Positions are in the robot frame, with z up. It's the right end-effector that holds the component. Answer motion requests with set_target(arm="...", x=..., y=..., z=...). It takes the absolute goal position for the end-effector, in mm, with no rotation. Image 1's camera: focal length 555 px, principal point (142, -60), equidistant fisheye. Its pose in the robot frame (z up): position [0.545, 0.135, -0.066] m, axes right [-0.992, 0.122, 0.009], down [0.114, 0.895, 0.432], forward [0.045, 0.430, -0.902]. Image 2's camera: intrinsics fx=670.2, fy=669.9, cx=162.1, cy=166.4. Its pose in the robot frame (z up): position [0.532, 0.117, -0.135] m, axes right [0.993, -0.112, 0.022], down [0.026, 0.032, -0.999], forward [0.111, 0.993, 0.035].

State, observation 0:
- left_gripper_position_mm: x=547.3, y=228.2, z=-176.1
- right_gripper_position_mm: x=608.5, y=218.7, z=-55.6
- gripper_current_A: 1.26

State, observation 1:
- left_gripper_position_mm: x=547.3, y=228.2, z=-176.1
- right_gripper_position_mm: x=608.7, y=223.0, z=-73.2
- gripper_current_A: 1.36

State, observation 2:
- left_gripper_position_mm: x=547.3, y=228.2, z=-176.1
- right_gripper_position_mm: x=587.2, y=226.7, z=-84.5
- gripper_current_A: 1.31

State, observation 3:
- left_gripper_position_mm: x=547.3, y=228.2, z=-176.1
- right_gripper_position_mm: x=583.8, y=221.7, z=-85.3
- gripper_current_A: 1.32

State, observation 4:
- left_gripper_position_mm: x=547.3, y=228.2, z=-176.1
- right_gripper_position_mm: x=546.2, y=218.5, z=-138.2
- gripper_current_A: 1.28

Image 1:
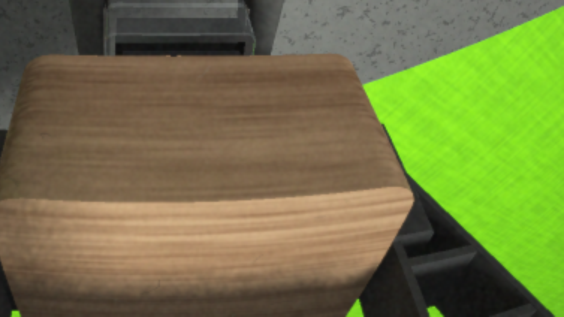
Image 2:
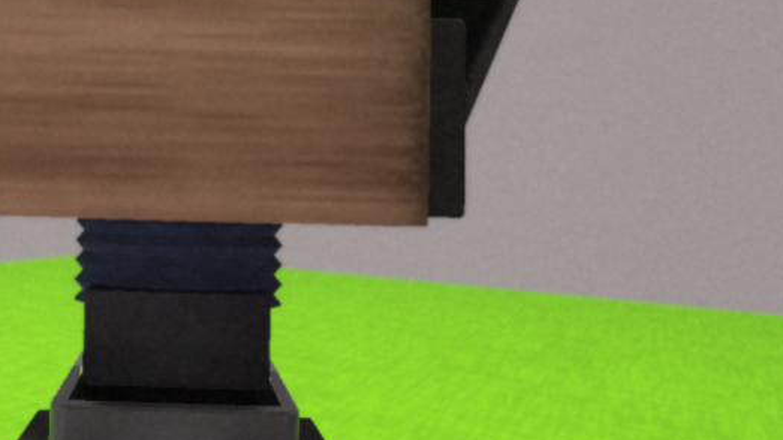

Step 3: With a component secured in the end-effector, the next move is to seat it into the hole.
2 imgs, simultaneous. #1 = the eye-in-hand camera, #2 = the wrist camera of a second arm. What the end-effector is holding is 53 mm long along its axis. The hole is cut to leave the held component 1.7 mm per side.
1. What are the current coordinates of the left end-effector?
x=547.3, y=228.2, z=-176.1
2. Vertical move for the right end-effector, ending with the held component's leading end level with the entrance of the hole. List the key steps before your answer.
Now at x=546.2, y=218.5, z=-138.2
Move by x=0.0, y=0.0, z=-1.8
x: 546.2 + 0.0 = 546.2
y: 218.5 + 0.0 = 218.5
z: -138.2 - 1.8 = -140.0
Answer: set_target(arm="right", x=546.2, y=218.5, z=-140.0)
